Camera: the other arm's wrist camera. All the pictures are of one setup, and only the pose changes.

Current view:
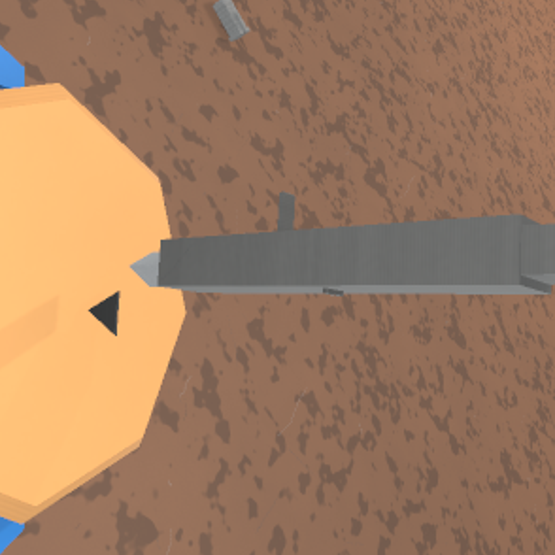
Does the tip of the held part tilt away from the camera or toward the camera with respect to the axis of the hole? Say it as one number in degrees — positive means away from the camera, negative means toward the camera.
2

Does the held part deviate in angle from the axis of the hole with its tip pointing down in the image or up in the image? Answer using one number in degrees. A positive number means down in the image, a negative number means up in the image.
0

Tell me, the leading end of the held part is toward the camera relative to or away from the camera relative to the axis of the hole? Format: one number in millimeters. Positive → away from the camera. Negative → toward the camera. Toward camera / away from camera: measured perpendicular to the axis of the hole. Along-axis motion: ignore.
0.9

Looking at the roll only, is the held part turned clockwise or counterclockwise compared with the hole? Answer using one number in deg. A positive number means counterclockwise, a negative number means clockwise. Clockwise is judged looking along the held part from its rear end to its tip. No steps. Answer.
0

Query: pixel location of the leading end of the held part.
(142, 268)

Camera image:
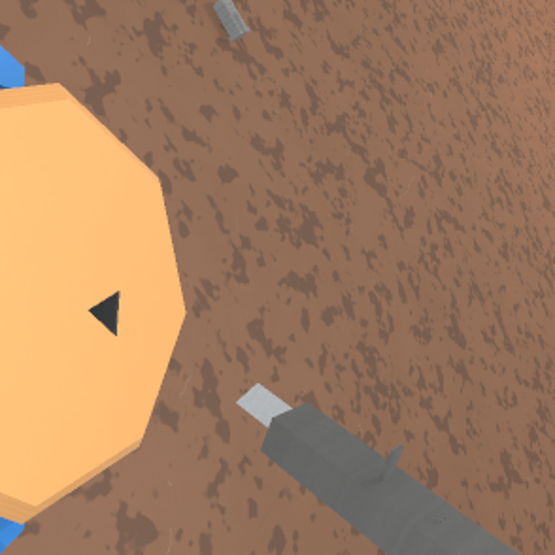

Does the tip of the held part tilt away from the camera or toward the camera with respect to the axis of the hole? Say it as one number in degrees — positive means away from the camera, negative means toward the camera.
-5

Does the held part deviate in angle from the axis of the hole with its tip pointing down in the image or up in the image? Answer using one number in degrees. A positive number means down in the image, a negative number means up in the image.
-27

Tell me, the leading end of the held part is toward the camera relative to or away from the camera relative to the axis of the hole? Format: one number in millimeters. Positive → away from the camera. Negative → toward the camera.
18.7

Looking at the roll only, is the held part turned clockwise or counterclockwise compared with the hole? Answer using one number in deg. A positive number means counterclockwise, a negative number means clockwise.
15

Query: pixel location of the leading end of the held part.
(247, 397)

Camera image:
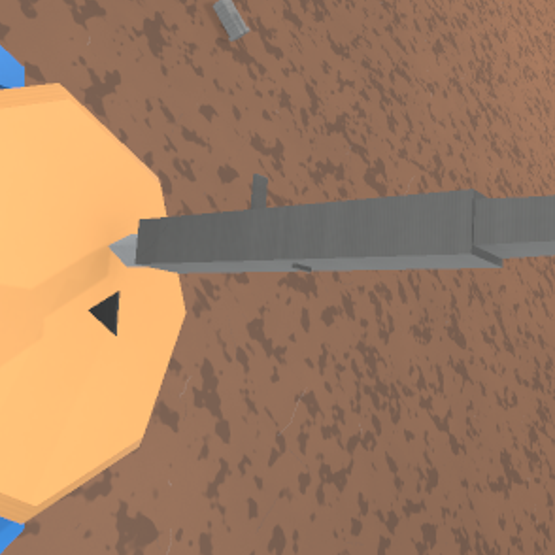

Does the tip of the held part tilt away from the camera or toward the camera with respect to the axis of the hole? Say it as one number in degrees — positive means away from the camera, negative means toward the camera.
0

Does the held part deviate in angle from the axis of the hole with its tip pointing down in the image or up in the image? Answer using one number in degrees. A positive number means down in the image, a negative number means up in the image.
0

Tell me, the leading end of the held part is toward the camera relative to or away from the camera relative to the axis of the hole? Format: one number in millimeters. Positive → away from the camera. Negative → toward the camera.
1.3

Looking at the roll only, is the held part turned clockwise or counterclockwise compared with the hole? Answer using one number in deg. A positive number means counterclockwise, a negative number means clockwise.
-1

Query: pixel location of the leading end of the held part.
(121, 249)

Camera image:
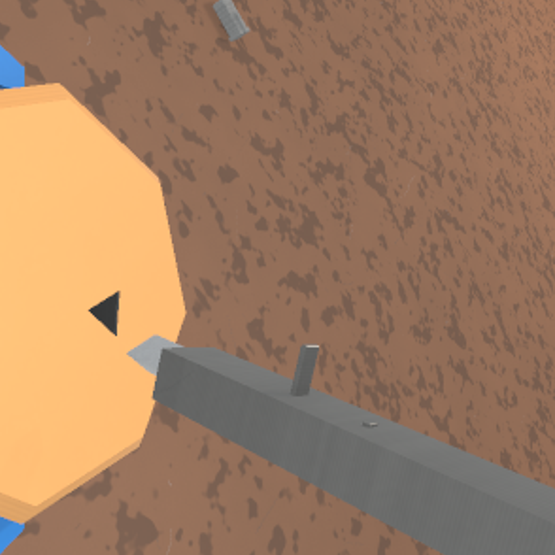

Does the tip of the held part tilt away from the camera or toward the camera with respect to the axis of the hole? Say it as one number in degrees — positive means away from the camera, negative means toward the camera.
3

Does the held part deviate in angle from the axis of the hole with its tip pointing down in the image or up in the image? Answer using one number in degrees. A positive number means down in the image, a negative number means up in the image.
-14

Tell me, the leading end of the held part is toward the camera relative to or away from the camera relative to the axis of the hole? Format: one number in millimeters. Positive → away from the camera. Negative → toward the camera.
-4.7

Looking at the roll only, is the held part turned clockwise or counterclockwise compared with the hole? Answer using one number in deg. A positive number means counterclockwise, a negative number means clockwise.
4

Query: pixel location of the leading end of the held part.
(142, 352)

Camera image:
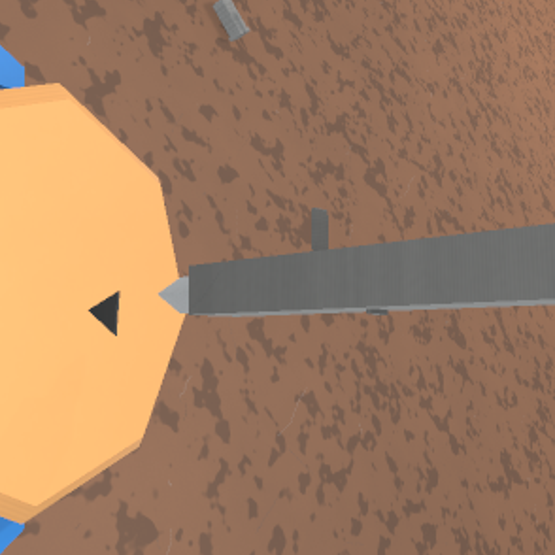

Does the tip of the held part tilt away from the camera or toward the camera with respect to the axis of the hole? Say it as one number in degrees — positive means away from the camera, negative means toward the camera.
4

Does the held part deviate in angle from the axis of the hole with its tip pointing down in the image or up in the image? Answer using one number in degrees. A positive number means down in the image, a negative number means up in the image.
3

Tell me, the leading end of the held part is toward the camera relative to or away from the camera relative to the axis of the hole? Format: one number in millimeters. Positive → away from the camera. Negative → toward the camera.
0.6

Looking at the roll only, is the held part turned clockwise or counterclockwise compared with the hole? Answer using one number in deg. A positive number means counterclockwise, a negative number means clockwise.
3

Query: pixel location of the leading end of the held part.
(171, 295)
